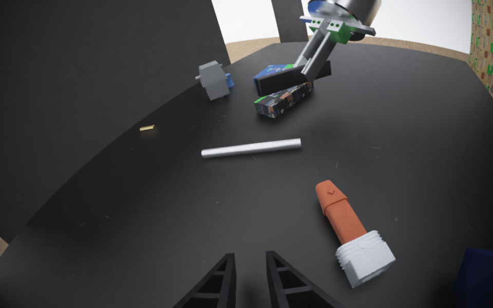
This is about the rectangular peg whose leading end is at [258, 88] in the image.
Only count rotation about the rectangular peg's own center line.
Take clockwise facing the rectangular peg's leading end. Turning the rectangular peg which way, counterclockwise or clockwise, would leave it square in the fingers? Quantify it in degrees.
Clockwise, 11.0°
